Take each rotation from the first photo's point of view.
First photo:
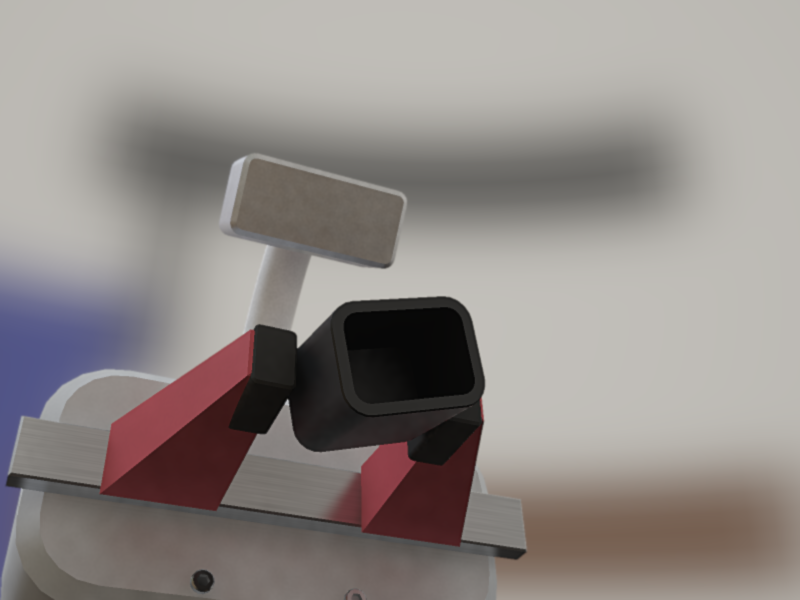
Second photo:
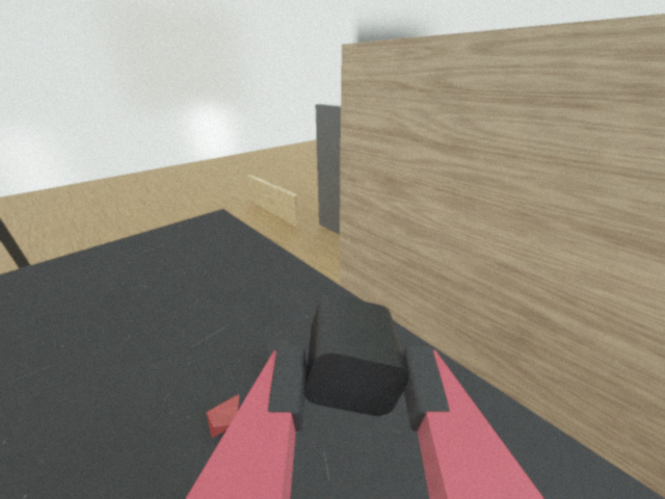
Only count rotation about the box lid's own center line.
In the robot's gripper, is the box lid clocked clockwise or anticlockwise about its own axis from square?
anticlockwise
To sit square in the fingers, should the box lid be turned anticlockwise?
no
